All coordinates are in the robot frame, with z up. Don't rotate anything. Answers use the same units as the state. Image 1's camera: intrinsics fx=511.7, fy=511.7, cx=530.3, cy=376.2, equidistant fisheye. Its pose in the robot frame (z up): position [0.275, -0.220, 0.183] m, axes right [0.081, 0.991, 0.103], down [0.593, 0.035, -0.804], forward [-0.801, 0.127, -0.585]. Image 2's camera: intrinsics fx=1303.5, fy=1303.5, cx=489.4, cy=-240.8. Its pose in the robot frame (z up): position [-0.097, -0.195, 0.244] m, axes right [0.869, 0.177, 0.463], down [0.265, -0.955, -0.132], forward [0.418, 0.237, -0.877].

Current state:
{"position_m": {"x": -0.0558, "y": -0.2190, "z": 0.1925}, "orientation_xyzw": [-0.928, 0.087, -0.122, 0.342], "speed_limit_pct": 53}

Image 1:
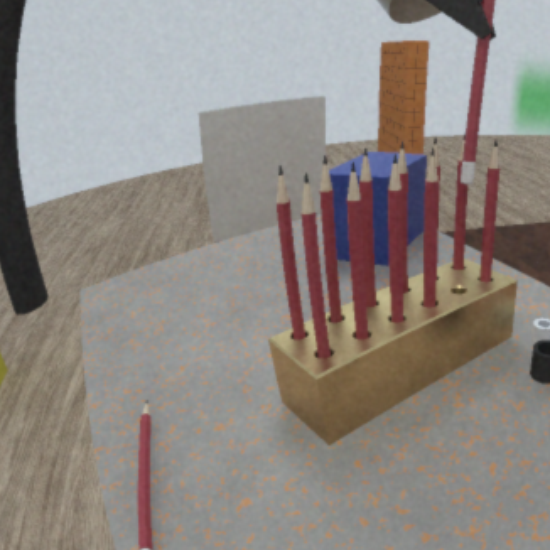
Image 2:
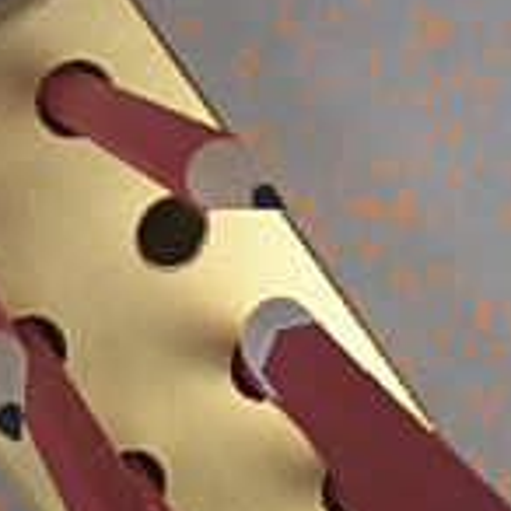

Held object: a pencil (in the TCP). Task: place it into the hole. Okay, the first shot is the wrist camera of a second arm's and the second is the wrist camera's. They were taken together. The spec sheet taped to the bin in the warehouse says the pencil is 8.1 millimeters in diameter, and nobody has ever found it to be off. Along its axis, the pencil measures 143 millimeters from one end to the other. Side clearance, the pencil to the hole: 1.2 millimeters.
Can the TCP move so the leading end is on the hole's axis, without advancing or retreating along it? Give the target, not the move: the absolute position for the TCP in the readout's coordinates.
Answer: {"x": -0.0487, "y": -0.2205, "z": 0.1925}

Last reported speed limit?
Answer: 53%
